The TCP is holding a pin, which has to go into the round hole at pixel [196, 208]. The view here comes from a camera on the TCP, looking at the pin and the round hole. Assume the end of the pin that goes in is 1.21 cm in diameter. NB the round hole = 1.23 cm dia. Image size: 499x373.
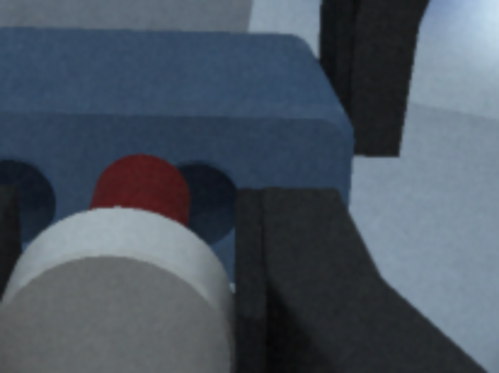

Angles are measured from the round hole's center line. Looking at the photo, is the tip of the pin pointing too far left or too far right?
It's pointing too far right.
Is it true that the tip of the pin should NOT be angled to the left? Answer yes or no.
no
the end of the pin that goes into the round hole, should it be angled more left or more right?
left
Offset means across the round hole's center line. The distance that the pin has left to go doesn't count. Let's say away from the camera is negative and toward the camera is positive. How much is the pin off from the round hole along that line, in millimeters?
+6 mm
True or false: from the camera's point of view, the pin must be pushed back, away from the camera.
True
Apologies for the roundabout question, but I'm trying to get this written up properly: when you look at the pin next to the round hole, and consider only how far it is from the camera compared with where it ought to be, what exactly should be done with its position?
Move it farther from the camera
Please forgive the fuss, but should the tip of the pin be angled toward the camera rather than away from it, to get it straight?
No
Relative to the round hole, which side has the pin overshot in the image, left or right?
Left
